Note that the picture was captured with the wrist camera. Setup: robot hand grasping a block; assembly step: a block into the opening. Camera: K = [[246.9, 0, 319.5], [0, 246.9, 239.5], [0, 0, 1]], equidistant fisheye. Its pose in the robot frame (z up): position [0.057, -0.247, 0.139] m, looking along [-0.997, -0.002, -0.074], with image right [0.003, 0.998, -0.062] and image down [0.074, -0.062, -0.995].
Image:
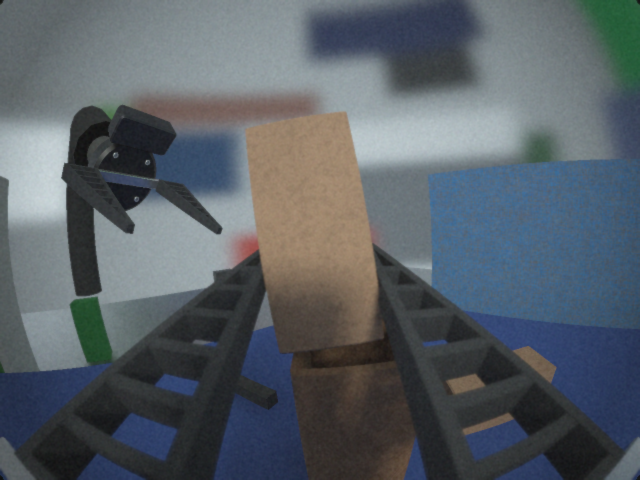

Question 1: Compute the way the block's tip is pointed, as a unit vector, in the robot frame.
[0.08, 0.10, -0.99]
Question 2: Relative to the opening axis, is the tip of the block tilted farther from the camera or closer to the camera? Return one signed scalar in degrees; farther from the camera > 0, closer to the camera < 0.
-4
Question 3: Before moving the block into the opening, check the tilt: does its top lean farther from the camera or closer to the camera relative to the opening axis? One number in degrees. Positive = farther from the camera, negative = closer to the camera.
4
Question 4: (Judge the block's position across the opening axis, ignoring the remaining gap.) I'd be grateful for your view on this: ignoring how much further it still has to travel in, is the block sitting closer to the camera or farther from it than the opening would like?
closer
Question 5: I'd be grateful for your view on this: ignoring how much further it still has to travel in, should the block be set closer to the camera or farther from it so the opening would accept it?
farther
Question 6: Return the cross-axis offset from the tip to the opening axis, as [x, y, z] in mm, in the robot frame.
[-1.7, 8.7, 0.0]
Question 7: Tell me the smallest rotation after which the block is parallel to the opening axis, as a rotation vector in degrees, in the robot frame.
[-6, 4, 0]
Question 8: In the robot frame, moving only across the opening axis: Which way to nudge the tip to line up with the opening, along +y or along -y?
+y
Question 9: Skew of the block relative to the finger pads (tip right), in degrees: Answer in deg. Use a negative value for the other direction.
9
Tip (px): (330, 330)
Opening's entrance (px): (354, 339)
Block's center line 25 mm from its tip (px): (319, 263)
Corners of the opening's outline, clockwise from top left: (307, 323), (388, 316), (417, 356), (302, 369)
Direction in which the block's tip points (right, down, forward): [0.16, 0.99, 0.00]
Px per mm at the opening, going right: 2.7
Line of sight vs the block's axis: 69°
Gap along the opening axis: 5 mm
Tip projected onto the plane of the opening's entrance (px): (331, 342)
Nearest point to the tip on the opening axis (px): (354, 327)
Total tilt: 7°
